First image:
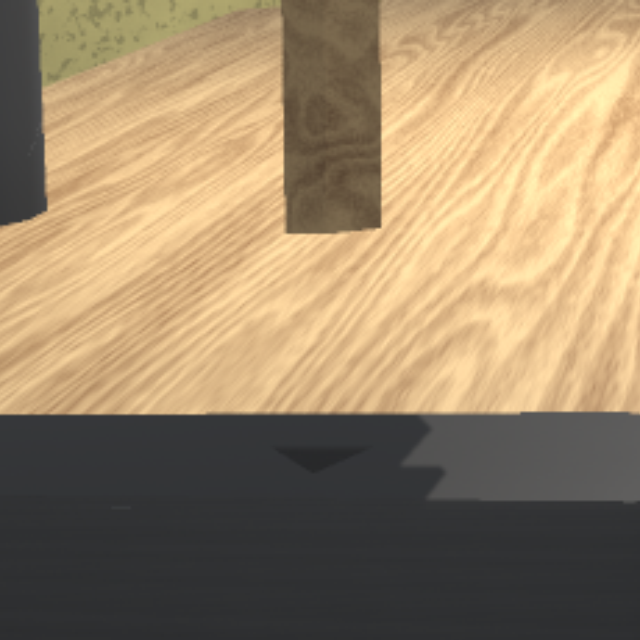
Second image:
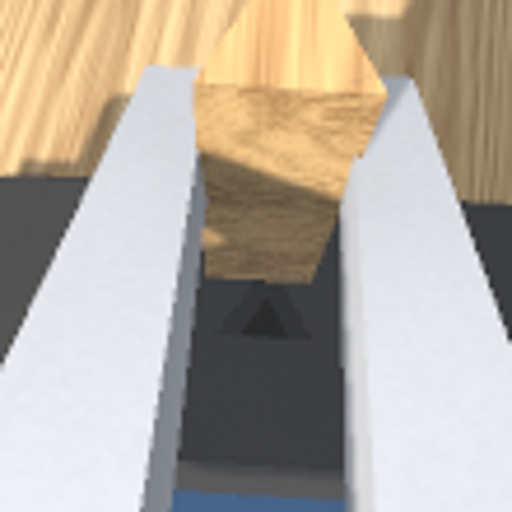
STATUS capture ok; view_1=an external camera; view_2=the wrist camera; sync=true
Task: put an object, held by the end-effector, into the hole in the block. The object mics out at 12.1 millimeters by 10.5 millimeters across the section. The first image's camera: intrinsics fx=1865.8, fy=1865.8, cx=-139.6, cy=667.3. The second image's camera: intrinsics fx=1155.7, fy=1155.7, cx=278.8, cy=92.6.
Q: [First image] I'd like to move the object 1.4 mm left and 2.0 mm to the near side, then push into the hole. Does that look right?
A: No. Tilt the object's top 9 degrees to the near side, pivoting on its tip. Then make that move, and guide it straight in.

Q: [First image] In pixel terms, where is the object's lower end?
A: (330, 232)

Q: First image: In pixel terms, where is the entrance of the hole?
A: (318, 455)

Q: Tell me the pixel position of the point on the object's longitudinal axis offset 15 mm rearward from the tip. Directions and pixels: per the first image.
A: (329, 110)

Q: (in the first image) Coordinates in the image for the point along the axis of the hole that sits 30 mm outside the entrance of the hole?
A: (319, 229)

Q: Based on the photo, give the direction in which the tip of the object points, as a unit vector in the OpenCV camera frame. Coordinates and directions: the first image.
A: [0.07, 0.97, 0.24]

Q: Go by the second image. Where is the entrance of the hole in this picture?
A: (266, 310)

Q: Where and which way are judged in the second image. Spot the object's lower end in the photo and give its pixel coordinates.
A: (259, 250)

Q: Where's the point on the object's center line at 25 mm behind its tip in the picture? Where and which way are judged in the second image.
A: (267, 197)

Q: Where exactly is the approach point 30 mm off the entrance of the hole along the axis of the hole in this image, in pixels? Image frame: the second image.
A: (271, 231)

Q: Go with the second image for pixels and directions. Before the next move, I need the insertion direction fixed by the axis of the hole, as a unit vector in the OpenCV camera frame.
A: [-0.03, 0.47, 0.88]

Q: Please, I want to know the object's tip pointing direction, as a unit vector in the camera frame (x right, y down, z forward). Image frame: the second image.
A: [-0.05, 0.33, 0.94]

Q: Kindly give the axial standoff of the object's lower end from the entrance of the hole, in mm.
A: 29.2 mm

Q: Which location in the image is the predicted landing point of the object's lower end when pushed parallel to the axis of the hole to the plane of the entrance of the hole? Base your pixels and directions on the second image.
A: (256, 324)

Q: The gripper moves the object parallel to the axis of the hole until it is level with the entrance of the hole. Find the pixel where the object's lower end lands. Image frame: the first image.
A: (329, 450)
